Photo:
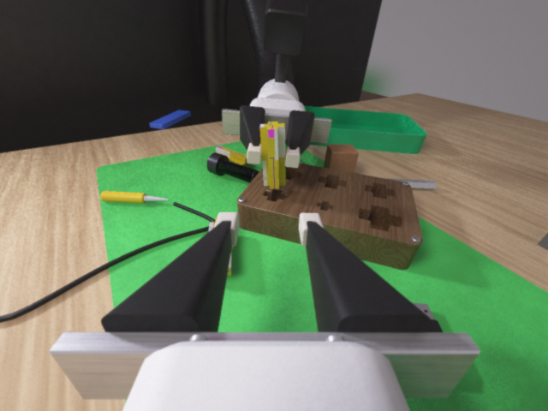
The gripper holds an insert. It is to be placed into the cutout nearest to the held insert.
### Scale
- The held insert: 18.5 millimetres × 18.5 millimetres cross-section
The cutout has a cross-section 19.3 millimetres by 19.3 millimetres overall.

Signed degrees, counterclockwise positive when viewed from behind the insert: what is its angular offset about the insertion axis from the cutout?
+16.4
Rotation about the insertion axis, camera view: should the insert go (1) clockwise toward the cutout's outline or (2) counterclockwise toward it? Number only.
1
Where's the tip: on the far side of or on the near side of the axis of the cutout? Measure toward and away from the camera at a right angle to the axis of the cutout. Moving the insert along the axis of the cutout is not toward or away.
far side
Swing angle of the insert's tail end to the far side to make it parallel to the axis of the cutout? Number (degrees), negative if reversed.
-0.6
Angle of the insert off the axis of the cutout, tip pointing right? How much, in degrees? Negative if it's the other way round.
+4.5
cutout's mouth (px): [274, 194]
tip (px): [274, 183]
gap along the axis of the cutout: 10.0 mm
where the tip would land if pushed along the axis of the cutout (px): [274, 193]
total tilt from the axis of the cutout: 4.5°
